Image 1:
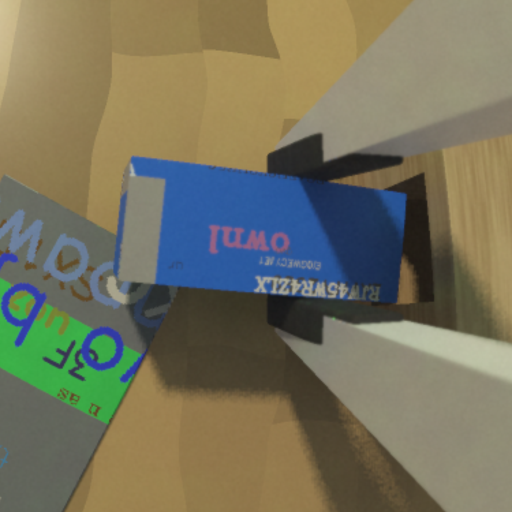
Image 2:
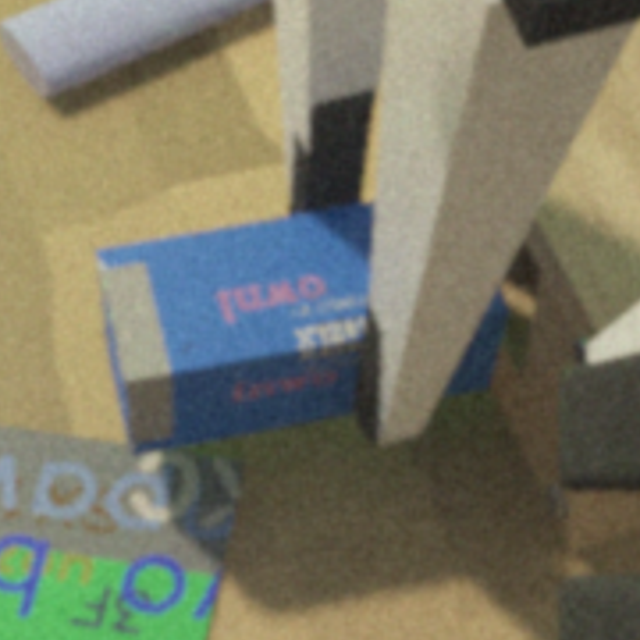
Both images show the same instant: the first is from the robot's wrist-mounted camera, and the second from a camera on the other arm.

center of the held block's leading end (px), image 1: [376, 247]
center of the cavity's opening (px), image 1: [396, 244]
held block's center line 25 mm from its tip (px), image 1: [271, 236]
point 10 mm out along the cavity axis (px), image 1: [356, 244]
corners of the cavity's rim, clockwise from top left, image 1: [364, 197], [424, 171], [434, 301], [371, 305]
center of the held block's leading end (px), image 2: [479, 287]
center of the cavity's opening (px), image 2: [497, 263]
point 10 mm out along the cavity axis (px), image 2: [434, 280]
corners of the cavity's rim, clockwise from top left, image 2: [471, 142], [540, 269], [522, 381], [458, 258]
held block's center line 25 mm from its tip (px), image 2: [318, 317]
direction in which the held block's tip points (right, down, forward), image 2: [0.97, -0.19, 0.12]
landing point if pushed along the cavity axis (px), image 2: [495, 283]
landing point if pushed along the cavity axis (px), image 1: [386, 247]
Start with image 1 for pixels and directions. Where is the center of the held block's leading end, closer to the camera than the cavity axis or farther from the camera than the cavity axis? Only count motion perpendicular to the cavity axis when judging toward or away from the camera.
farther
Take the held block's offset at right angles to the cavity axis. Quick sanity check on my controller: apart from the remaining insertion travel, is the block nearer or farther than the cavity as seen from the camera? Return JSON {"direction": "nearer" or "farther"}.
{"direction": "farther"}
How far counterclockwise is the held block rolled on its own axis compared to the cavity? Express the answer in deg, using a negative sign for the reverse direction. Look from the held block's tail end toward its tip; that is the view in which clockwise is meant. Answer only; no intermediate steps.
-8
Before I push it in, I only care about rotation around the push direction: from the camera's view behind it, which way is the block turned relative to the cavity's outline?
Clockwise
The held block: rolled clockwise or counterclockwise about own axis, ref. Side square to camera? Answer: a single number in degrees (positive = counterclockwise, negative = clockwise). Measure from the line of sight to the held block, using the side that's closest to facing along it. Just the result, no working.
2
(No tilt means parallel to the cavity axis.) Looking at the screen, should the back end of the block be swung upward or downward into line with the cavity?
downward
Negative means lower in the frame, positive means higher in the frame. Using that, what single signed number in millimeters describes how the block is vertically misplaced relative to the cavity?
-0.7 mm
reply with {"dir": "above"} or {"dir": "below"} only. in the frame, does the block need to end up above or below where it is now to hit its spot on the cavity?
{"dir": "above"}
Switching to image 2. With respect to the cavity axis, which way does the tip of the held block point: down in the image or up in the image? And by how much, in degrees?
5° down
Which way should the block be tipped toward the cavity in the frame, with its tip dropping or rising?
rising
